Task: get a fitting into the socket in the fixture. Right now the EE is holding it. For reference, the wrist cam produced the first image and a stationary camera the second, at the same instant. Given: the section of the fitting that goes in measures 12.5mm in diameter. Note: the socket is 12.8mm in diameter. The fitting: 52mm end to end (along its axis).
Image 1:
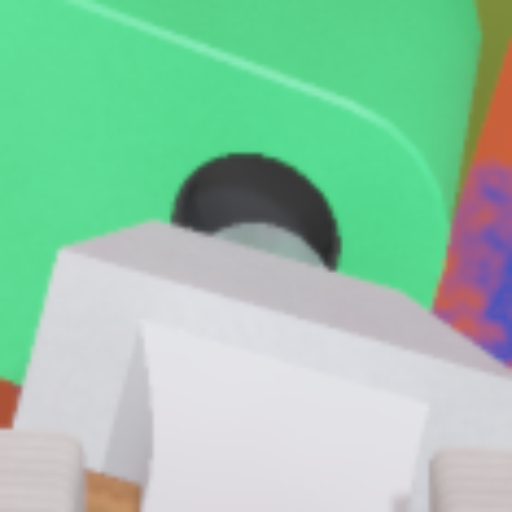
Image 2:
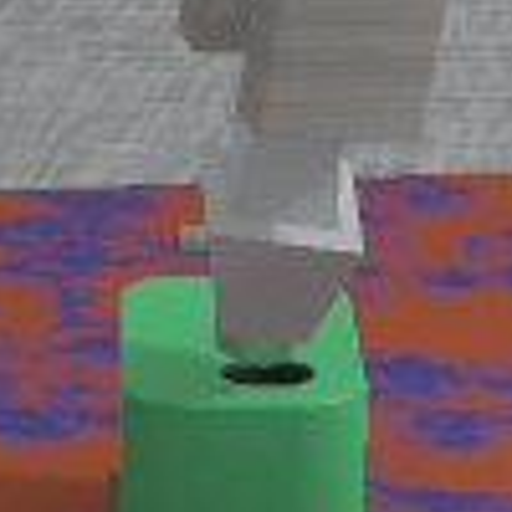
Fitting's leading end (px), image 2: (253, 347)
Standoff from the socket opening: 4.5 mm

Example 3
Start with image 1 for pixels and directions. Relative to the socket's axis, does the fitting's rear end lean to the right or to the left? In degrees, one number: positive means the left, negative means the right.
-8

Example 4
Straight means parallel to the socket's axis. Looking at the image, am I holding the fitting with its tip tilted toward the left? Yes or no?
Yes
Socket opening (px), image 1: (254, 234)
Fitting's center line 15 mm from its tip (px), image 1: (255, 399)
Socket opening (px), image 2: (268, 373)

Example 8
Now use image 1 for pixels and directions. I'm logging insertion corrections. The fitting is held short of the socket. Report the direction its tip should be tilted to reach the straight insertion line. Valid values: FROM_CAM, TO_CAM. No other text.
TO_CAM

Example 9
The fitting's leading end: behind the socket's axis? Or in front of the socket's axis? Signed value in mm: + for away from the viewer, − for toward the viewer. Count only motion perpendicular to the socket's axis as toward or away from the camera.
2.2

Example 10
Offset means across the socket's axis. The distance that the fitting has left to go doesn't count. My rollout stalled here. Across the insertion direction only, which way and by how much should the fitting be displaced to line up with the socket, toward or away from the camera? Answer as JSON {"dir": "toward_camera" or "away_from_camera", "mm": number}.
{"dir": "toward_camera", "mm": 2.2}
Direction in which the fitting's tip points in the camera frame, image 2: [-0.13, 0.92, 0.36]

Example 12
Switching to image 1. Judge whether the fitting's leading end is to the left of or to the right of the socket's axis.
Right
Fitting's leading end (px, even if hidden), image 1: (255, 296)
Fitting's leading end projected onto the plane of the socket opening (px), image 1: (265, 264)
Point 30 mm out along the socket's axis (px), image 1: (177, 478)
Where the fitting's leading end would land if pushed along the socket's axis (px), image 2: (253, 376)
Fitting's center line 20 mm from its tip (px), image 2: (275, 223)
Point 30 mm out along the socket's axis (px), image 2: (269, 175)
